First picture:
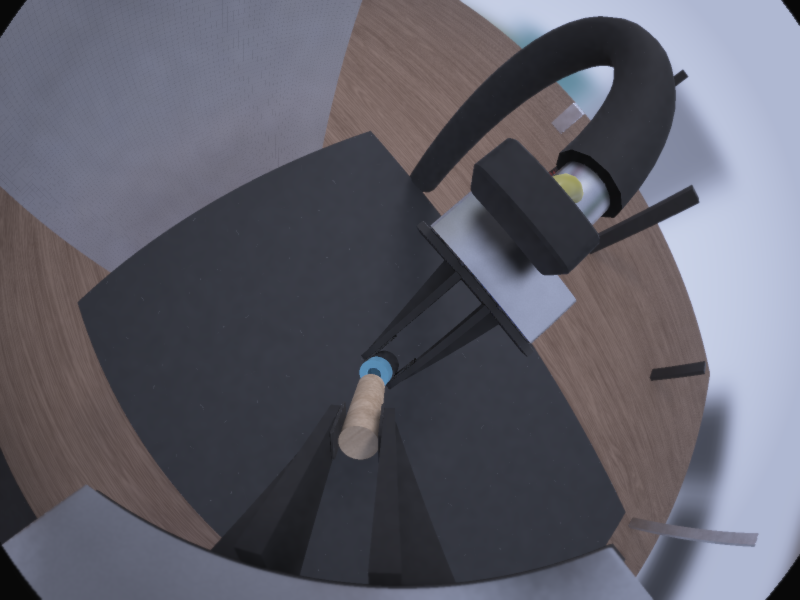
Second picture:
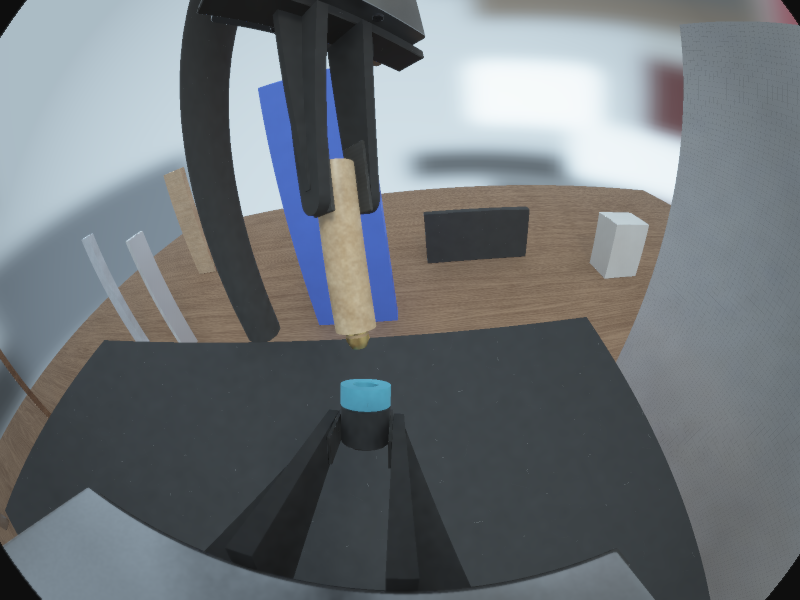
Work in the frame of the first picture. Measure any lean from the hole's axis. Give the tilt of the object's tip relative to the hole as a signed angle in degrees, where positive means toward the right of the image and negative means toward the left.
-16°
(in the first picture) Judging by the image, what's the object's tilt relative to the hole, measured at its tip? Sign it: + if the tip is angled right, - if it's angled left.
-16°
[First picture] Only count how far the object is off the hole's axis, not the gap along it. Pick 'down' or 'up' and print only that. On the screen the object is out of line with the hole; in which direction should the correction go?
down
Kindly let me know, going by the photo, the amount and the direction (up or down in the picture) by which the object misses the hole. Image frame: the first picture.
Up, 0.9 mm
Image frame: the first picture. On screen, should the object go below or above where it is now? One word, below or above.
below
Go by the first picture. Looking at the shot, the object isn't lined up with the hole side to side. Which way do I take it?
Left
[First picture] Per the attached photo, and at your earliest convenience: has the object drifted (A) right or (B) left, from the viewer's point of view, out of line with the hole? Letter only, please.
A
